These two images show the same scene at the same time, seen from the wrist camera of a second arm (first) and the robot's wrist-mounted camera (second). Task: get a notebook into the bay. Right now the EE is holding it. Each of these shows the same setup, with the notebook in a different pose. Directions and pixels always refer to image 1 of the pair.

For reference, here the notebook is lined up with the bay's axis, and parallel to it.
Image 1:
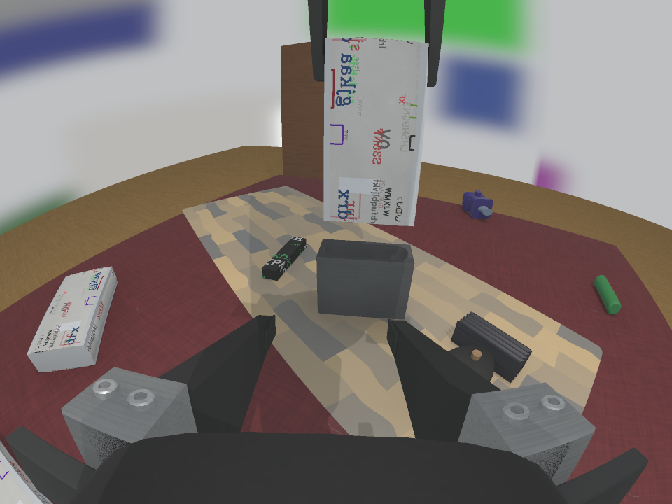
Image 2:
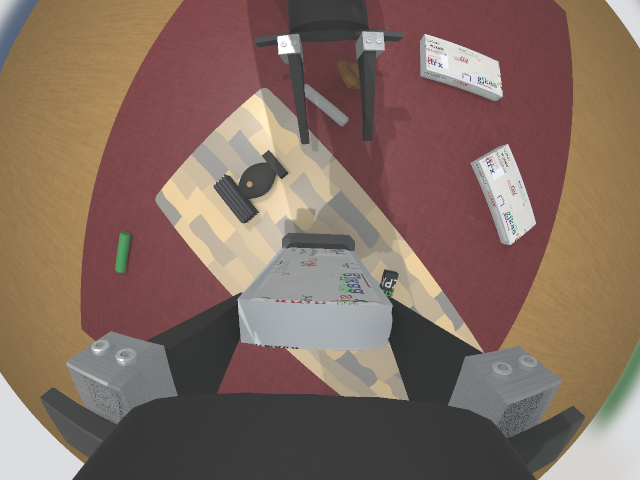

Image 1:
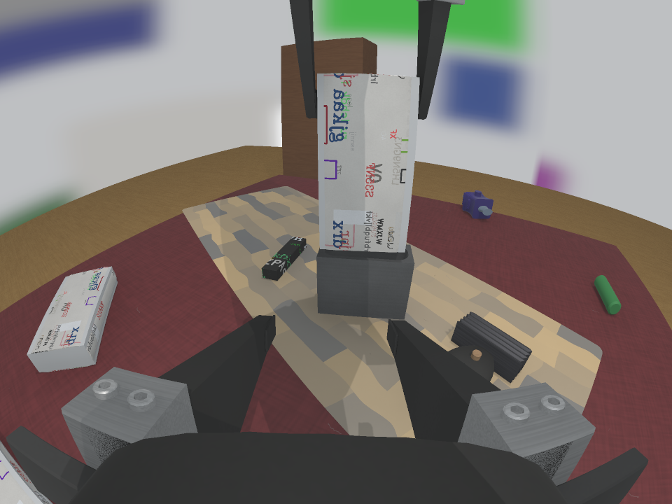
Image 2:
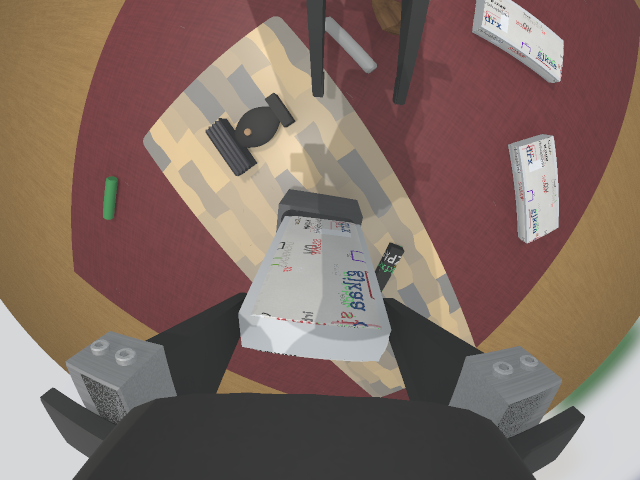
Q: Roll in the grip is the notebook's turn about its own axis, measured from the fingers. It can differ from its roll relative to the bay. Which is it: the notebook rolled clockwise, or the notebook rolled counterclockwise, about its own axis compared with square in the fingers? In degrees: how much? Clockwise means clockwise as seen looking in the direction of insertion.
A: Clockwise, 4°
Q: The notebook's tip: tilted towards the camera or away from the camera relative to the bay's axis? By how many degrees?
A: Away, 1°
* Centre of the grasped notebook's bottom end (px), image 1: (361,244)
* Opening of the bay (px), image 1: (366,250)
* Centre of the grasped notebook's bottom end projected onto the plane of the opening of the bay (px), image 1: (361,248)

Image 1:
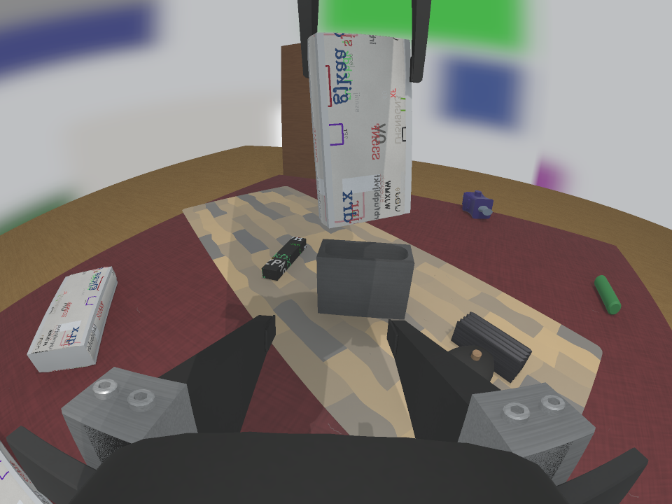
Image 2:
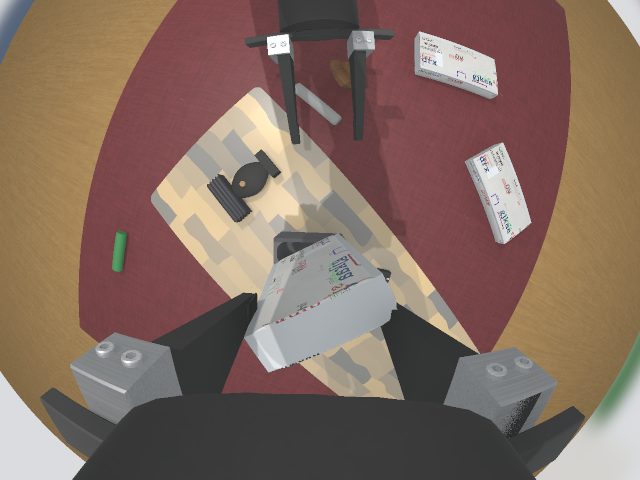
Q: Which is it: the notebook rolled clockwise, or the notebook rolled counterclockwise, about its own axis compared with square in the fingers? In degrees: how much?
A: Counterclockwise, 28°
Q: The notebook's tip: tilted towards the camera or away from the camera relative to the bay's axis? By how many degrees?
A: 0°
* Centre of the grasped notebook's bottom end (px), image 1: (364,215)
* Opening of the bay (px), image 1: (366,250)
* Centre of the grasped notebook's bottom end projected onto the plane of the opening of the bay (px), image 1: (362,251)

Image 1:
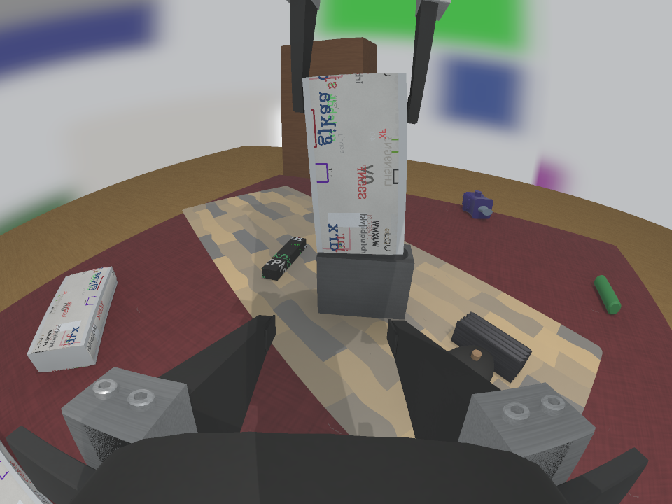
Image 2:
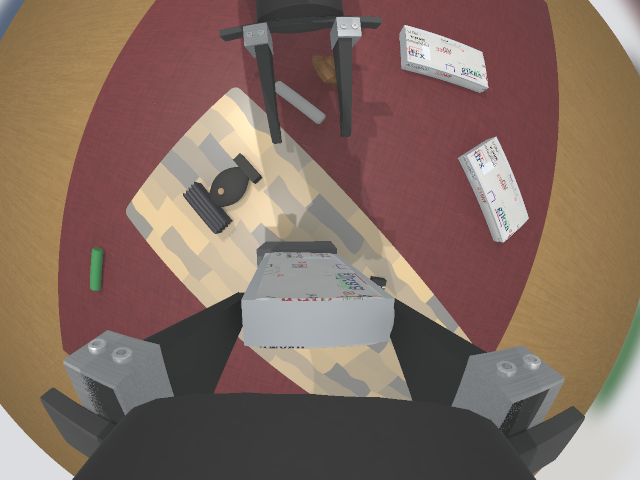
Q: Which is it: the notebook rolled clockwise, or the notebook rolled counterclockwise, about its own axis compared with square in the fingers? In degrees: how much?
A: 0°
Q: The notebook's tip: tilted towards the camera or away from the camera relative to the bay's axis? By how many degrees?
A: Away, 1°
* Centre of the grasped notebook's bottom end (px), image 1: (360,246)
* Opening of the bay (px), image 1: (366,250)
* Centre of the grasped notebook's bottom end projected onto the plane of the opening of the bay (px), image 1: (359,250)
